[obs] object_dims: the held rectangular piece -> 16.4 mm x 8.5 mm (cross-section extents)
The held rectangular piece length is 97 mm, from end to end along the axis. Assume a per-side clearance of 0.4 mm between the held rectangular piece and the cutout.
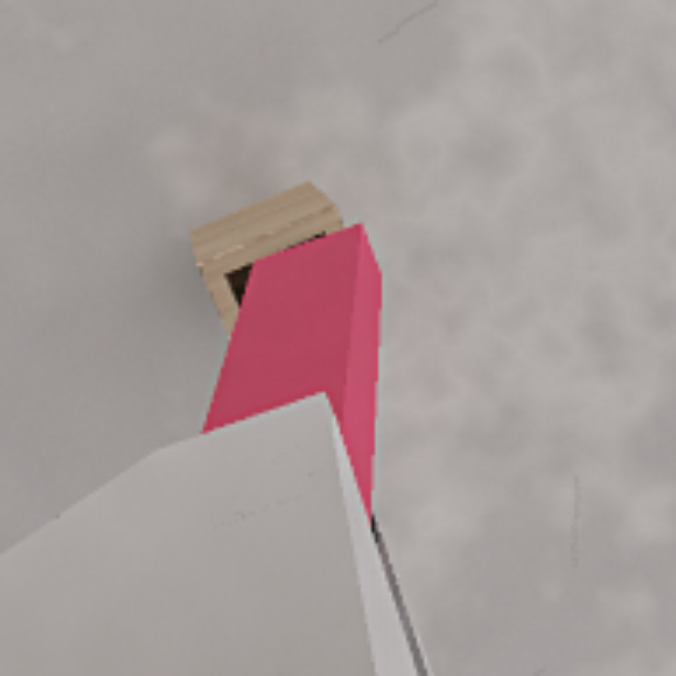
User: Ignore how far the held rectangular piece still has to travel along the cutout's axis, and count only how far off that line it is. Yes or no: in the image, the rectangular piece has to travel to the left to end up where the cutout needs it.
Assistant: Yes
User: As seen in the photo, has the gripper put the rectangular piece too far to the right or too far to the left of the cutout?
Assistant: It has put it too far to the right.
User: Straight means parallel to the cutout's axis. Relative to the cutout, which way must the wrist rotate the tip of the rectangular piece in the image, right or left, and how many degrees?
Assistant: Left, 8 degrees
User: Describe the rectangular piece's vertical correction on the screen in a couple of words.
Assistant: Move it down
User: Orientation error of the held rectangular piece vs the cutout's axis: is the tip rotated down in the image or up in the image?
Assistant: up
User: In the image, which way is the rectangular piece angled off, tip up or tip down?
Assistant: Tip up
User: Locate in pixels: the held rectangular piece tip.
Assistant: [318, 268]
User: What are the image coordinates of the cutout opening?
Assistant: [286, 279]
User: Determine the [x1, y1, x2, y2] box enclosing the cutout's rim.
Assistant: [224, 231, 347, 328]
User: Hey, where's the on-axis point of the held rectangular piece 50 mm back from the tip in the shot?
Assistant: [299, 379]
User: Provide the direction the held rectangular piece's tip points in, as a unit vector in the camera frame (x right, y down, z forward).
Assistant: [0.00, -0.26, 0.97]
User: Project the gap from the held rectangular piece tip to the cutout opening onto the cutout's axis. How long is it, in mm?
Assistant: Unclear from nearly end-on: roughly 6 to 37 mm. A side view would settle it.
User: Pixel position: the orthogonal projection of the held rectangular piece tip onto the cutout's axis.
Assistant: [301, 305]
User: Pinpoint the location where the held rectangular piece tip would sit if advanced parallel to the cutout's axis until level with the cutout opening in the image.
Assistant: [302, 246]
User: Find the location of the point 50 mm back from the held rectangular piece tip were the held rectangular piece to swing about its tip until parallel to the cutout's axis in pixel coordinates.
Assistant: [357, 320]
